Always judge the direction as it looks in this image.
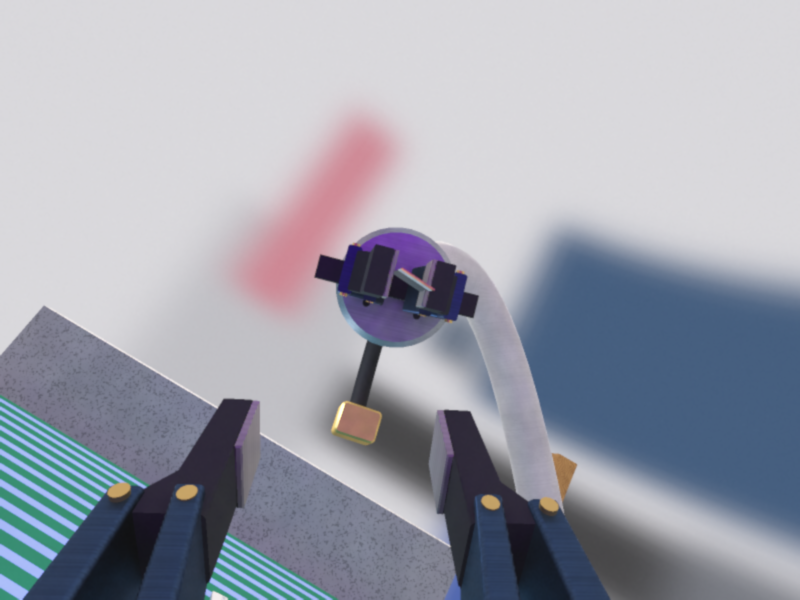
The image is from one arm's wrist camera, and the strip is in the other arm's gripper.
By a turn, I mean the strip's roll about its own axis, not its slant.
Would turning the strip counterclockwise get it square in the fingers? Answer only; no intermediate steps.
yes
